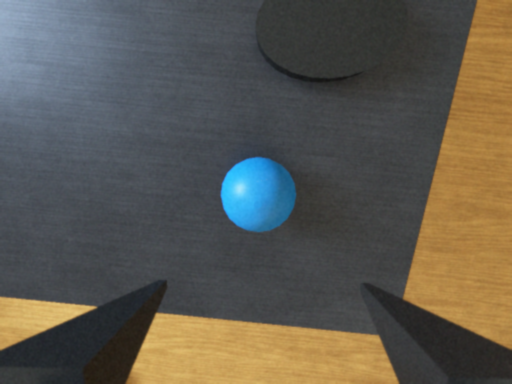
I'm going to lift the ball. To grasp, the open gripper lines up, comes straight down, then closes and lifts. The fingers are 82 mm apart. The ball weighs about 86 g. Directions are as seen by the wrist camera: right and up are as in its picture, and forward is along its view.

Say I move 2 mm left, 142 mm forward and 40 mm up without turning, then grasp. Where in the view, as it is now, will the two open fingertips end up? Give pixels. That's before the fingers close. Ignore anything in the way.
(213, 191) and (301, 191)

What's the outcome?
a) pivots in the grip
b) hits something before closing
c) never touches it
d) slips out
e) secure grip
e

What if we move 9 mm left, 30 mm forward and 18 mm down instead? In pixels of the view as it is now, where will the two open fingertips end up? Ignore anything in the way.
(168, 298) and (322, 301)

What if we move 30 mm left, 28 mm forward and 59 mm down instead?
(126, 378) and (282, 382)
